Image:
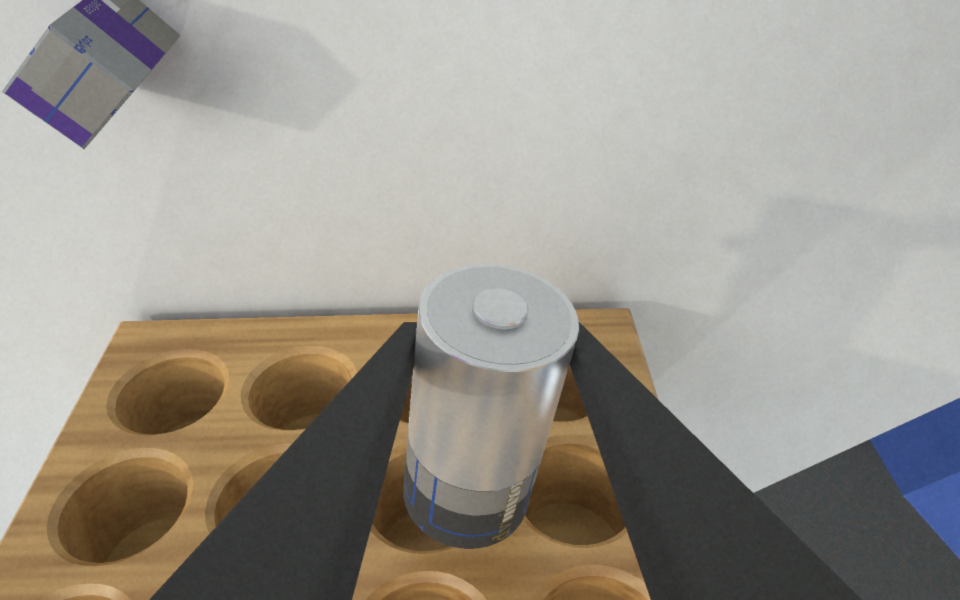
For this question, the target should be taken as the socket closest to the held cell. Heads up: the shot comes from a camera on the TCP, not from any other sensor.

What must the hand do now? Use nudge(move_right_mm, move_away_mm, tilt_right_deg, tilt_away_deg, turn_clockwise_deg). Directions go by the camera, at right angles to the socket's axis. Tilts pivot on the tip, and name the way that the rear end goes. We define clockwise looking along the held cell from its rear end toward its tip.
nudge(-8.3, 6.4, -7, 1, 0)

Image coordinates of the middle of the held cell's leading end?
(466, 492)

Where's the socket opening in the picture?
(426, 492)

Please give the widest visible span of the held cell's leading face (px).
125

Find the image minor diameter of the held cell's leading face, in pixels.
107

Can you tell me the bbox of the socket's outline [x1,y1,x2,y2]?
[366, 444, 486, 546]

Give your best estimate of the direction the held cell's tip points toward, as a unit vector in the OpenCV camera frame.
[-0.12, 0.76, 0.64]

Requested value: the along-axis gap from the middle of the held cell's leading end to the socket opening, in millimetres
8

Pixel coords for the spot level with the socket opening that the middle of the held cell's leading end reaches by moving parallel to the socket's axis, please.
(466, 514)

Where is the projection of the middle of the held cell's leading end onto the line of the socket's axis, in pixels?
(424, 469)

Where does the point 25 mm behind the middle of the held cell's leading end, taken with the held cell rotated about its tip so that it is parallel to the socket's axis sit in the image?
(463, 412)
